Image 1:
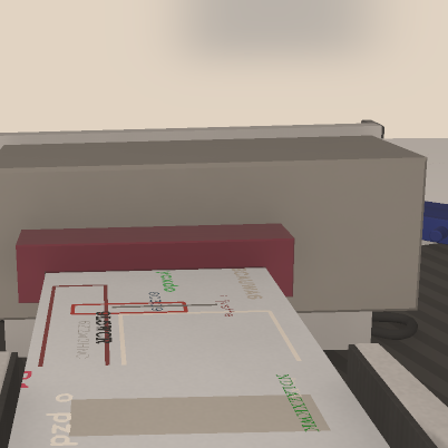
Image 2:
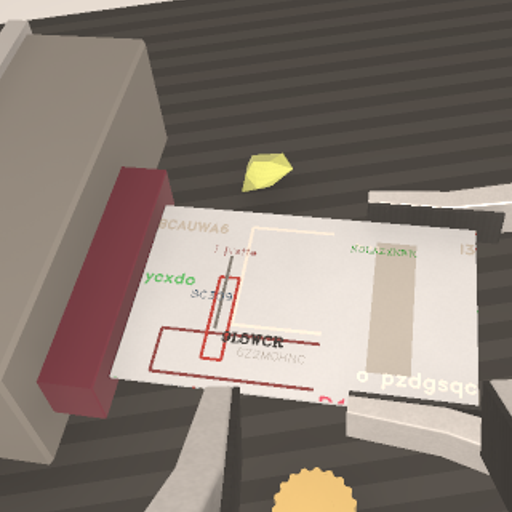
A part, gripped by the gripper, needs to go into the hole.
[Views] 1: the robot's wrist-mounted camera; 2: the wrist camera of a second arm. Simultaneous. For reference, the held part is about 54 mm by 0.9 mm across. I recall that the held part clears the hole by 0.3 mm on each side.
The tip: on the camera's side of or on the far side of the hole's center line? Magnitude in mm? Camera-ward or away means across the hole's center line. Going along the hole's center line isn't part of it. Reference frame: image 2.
0.0 mm

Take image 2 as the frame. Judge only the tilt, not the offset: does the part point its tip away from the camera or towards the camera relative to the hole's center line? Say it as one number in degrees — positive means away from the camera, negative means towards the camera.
0

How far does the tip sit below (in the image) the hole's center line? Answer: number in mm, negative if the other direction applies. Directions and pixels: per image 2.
0.0
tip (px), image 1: (155,271)
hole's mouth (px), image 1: (155,271)
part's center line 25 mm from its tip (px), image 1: (164,312)
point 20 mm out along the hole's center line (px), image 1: (162,303)
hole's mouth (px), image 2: (139,284)
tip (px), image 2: (139,284)
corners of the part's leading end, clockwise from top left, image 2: (164,208), (164,211), (111,372), (110,370)
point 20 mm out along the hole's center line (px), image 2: (213,291)
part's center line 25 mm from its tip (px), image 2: (233,293)
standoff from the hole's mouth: 0.2 mm
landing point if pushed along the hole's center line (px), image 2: (139,284)
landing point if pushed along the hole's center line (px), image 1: (155,271)
